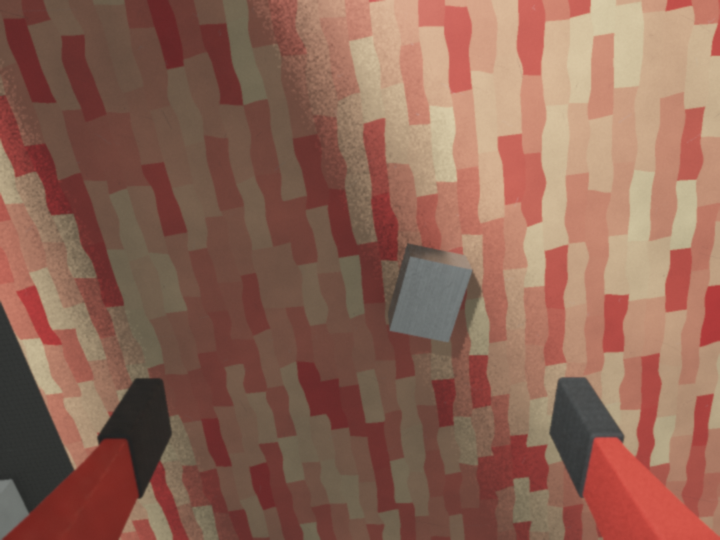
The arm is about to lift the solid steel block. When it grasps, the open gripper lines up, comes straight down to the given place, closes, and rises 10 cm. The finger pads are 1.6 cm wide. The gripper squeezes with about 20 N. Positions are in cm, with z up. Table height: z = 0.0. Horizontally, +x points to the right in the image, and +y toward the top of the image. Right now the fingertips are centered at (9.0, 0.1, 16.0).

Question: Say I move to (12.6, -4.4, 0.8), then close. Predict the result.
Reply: It's held firmly, and lifts cleanly.
